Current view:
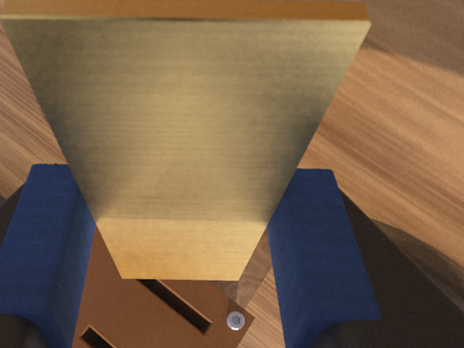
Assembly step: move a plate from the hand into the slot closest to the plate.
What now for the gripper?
Tilt the plate's tail end 4.1° right and 3.1° down in the image, pivoting on its tip. Roll it 35.9° clockwise, as seen from its tail end. Then push it straight in.
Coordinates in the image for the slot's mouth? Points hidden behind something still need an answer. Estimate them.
(170,298)
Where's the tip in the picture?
(180,274)
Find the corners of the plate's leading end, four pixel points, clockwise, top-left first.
(122,268), (237,270), (238,280), (122,278)
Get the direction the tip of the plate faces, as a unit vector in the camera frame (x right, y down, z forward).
[0.00, 0.50, 0.87]
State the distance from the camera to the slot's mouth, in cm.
16.4 cm
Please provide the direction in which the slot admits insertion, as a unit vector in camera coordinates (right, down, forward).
[-0.08, 0.45, 0.89]
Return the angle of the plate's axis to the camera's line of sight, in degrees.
14.1°
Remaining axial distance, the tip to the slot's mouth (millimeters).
Unclear from nearly end-on: about 32 to 49 mm. A side view would settle it.
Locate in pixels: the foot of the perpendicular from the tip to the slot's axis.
(178,276)
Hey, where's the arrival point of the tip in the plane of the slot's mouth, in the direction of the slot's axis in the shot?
(171,297)
